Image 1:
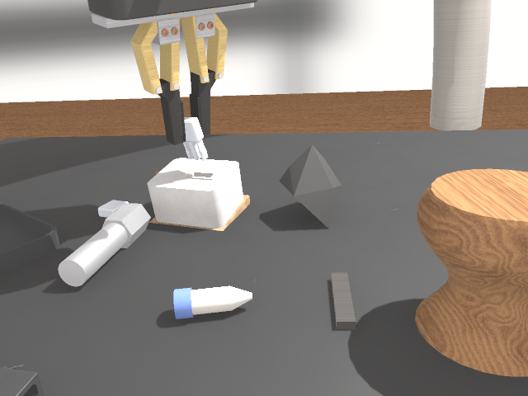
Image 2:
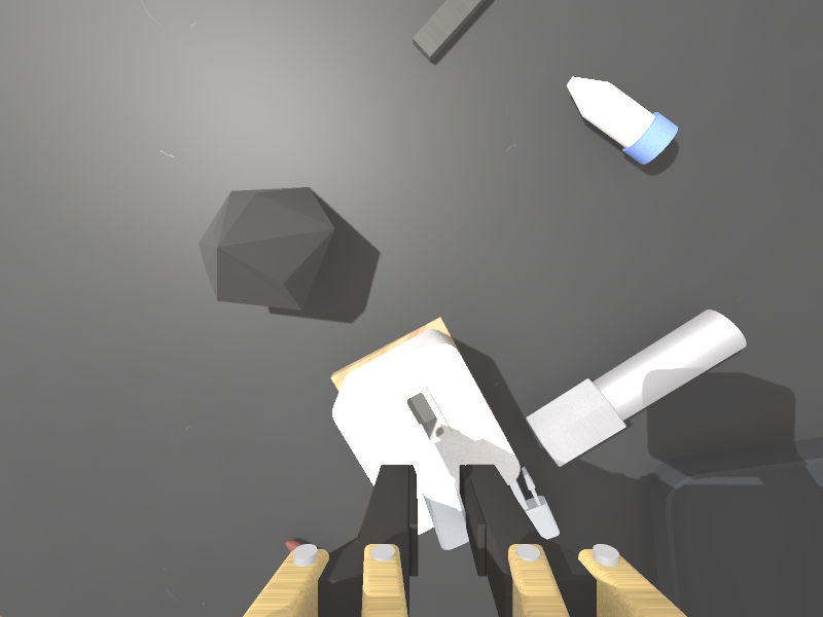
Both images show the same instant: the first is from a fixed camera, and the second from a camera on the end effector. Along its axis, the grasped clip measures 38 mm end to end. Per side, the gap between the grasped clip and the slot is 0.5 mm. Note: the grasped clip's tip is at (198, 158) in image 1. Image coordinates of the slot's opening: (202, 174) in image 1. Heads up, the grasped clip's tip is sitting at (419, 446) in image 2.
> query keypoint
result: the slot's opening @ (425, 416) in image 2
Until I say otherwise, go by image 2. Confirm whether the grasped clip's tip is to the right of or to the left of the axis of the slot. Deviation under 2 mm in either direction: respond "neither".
left
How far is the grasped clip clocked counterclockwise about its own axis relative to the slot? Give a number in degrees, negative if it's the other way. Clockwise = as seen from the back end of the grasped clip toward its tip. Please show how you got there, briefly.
Across its tip, its midline runs from (411, 449) to (428, 443)
Matched to the slot, that would run from (412, 451) to (427, 441)
So it's rolled about 12° clockwise
Final answer: -12
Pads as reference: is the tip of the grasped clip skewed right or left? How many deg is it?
11° left
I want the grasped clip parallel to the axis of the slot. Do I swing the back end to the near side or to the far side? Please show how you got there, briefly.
If it were straight, the grasped clip would be seen about 26° from end-on
It's seen about 32° from end-on
Its back end leans 32 - 26 = 6° to the far side, so its tip points to the near side
Final answer: near side
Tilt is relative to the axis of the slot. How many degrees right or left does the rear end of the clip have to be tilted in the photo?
7° left.
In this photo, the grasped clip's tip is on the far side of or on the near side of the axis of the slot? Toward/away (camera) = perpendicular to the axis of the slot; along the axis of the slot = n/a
far side
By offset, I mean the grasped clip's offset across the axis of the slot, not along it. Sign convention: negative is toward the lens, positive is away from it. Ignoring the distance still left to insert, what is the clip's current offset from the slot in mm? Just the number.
5.6
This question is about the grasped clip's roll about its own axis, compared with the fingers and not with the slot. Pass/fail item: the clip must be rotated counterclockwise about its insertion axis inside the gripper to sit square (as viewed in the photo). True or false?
False
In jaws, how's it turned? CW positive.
-17°
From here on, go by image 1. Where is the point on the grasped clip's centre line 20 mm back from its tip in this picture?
(191, 138)
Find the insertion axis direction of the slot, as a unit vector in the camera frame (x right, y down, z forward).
[0.11, 0.87, 0.48]
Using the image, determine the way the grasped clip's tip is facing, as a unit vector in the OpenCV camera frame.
[0.25, 0.83, 0.50]
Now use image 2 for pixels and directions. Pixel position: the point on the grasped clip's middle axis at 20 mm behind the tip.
(433, 478)
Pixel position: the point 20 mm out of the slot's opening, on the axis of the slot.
(430, 438)
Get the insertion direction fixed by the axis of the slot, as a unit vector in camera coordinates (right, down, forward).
[-0.06, -0.11, 0.99]
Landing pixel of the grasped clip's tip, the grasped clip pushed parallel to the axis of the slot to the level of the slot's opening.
(417, 431)
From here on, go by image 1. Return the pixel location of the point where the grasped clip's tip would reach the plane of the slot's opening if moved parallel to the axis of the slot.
(201, 171)
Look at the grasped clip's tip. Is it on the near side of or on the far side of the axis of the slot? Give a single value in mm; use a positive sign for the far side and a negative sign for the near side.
7.1
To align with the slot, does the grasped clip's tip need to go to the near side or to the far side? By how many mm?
7.1 mm to the near side
